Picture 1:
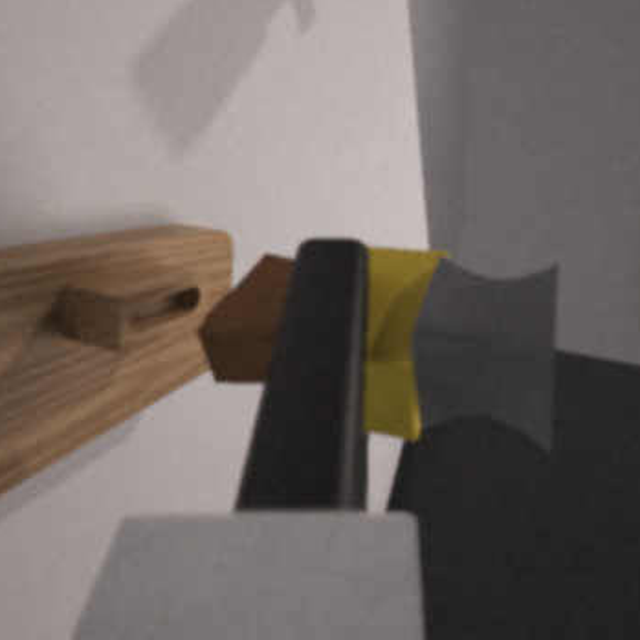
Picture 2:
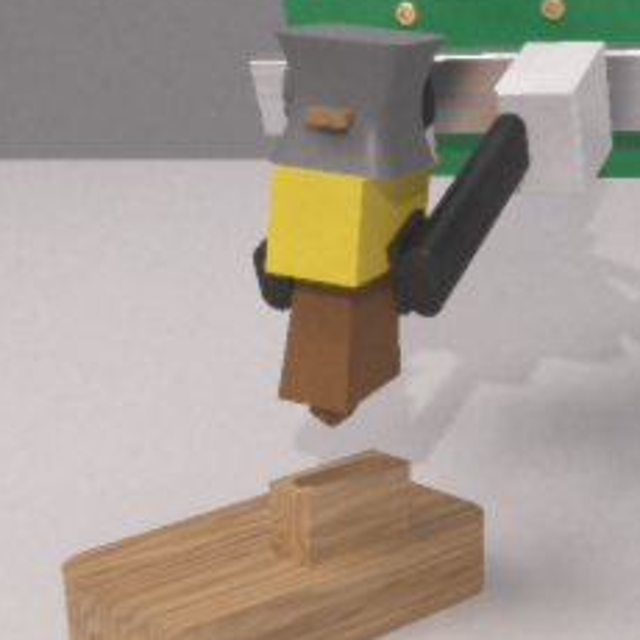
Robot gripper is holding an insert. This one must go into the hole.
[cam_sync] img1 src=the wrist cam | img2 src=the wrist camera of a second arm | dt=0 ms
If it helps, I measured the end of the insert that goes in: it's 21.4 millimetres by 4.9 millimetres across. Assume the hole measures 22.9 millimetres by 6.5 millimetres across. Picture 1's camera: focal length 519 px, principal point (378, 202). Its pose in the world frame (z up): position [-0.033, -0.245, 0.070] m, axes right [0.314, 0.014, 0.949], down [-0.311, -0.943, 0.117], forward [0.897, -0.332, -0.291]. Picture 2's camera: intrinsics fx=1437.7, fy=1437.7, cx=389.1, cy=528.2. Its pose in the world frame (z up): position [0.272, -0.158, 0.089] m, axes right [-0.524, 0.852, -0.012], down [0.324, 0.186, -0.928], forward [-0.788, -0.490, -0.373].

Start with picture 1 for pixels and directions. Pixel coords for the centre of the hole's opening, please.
(168, 308)
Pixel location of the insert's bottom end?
(215, 309)
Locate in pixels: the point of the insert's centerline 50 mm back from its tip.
(437, 337)
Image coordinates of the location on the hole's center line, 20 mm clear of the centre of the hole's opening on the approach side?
(246, 324)
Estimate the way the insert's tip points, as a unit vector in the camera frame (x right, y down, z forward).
[-0.94, -0.04, 0.33]
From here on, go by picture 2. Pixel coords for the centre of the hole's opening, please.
(341, 471)
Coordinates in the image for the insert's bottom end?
(339, 419)
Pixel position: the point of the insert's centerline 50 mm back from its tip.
(354, 157)
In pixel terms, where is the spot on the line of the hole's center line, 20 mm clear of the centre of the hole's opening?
(338, 373)
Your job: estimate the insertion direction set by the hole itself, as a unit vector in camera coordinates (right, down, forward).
[0.01, 0.93, 0.37]
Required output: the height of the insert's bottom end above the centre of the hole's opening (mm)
11.4 mm
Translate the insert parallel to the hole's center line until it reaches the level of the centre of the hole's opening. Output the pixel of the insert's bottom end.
(340, 474)
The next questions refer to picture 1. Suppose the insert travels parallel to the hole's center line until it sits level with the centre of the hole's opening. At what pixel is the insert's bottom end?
(173, 301)
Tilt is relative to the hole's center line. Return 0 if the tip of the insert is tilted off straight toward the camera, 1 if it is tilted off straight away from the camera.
1
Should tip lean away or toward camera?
toward
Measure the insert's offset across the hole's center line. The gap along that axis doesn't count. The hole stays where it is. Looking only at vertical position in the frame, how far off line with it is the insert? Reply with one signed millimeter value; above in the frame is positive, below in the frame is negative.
+1.8 mm
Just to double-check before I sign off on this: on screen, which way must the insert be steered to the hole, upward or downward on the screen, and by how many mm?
Downward, 1.8 mm
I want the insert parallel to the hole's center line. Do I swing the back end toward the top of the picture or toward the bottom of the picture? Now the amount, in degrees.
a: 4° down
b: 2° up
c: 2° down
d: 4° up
a
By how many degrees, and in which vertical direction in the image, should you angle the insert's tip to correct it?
4° up
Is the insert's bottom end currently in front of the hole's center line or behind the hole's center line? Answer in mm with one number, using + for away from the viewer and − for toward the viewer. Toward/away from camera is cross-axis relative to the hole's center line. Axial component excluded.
0.8
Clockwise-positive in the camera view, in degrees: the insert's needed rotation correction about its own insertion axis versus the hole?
24°
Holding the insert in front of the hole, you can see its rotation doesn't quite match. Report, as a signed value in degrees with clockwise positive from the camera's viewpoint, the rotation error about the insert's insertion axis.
-24 degrees
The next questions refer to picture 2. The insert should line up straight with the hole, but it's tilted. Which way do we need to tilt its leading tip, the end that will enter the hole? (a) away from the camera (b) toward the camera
b
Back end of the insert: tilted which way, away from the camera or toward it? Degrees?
Toward the camera, 2°
